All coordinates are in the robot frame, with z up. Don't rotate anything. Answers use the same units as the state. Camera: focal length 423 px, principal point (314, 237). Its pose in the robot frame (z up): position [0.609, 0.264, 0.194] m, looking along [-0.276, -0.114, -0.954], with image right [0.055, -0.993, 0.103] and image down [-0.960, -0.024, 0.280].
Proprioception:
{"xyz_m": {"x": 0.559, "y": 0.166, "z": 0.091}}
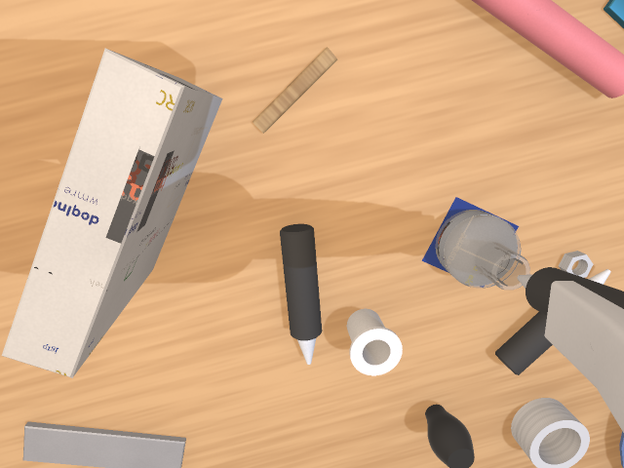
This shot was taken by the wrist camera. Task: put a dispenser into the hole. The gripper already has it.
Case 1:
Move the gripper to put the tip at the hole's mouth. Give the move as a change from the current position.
{"x": 0.000, "y": 0.000, "z": -0.006}
